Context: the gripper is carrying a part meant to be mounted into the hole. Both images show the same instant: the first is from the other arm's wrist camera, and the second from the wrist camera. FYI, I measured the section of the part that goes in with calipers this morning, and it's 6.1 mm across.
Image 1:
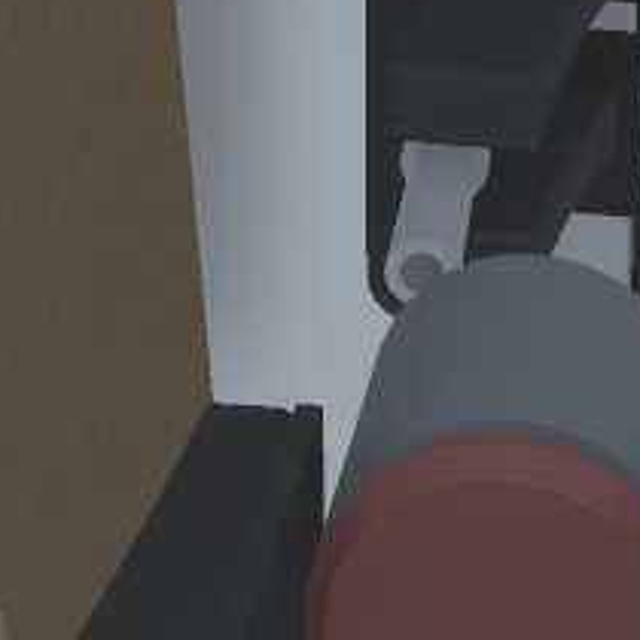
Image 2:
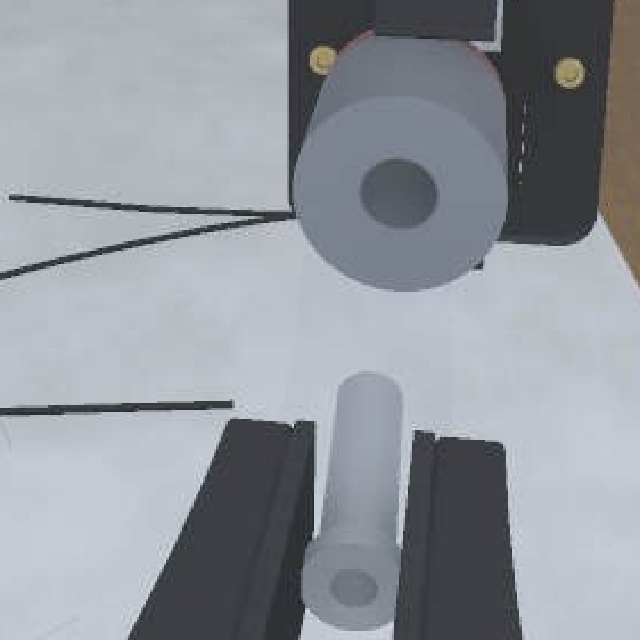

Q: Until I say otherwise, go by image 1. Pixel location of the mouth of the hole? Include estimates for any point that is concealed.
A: (531, 406)
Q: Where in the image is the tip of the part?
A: (421, 273)
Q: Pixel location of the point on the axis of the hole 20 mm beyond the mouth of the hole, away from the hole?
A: (549, 274)
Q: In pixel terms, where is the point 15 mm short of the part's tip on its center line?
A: (438, 191)
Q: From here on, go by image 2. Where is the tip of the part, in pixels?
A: (370, 399)
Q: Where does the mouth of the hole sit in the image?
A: (398, 196)
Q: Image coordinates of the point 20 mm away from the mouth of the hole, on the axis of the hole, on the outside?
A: (383, 295)
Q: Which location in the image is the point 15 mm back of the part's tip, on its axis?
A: (360, 514)
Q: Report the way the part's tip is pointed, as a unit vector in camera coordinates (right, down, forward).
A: [0.10, -0.32, 0.94]
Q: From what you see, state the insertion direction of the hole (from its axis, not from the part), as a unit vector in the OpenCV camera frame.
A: [0.13, -0.29, 0.95]
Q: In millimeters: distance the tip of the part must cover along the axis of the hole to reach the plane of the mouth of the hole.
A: 21 mm
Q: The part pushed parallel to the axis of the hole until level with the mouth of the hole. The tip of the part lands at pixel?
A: (387, 283)
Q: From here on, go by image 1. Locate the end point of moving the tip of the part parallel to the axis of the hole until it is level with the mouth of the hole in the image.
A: (382, 409)
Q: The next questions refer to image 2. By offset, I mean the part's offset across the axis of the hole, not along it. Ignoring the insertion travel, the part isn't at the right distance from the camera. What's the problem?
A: It's too far from the camera.
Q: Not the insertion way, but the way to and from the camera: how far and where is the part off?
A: 11 mm too far from the camera
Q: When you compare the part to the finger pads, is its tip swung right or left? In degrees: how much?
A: 2° left
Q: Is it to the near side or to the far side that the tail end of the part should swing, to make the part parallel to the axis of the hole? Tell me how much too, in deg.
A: 1° to the near side
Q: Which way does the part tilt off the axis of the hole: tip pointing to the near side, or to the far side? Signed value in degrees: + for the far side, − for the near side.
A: -1
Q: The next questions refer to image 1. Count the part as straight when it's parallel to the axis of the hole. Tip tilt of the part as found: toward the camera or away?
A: As found, the tip is tilted 2° away from the camera.
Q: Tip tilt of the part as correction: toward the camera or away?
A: As correction, the tip should be tilted 2° toward the camera.
